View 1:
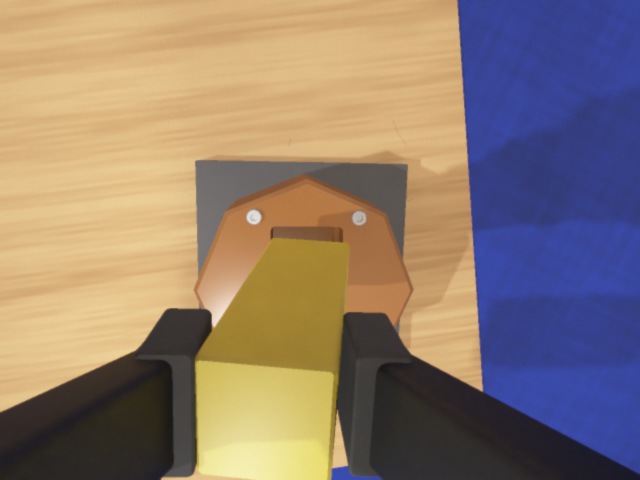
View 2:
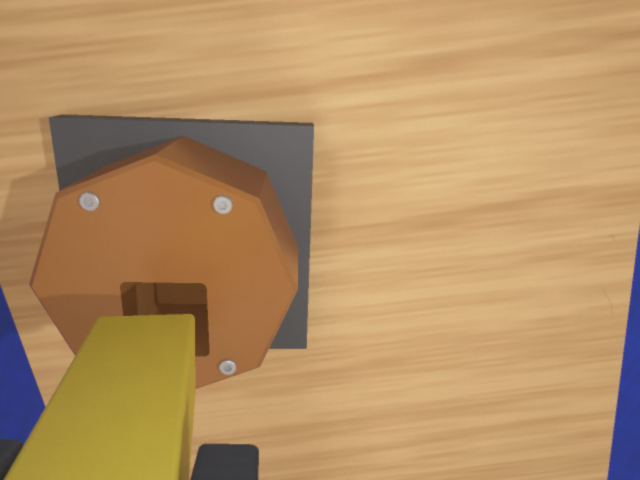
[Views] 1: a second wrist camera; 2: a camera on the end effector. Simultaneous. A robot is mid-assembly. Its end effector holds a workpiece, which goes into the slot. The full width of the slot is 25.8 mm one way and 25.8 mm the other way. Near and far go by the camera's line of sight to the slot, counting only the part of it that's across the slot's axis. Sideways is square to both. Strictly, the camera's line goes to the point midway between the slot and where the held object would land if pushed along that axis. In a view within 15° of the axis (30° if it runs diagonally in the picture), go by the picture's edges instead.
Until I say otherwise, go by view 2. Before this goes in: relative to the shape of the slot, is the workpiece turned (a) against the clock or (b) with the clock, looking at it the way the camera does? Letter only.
b
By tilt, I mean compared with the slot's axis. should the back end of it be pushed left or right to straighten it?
left
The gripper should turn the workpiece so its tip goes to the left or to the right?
So the tip goes to the right.
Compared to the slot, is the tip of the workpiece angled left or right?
Left.
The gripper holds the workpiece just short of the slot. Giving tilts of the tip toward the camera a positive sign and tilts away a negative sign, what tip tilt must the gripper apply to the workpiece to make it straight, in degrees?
+9.3°
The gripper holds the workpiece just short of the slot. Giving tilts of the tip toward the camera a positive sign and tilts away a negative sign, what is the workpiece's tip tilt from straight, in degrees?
-9.3°
